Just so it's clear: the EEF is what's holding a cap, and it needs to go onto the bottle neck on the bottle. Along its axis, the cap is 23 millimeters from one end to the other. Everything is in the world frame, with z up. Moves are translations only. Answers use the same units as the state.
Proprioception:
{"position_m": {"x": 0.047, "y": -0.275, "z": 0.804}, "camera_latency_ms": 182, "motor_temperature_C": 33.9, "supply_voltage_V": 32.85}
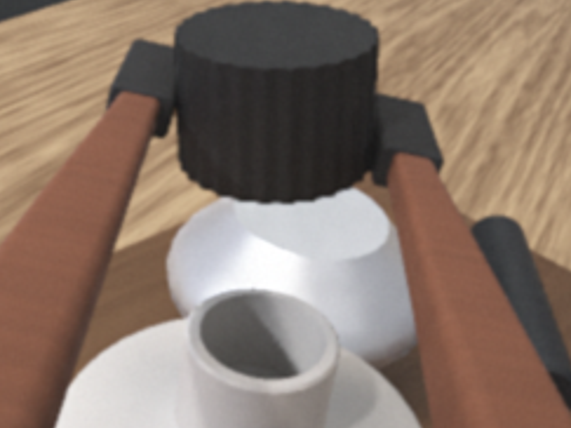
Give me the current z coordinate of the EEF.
0.804
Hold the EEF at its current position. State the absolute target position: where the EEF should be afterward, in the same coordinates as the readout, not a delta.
{"x": 0.047, "y": -0.275, "z": 0.804}
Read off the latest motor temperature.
33.9 C
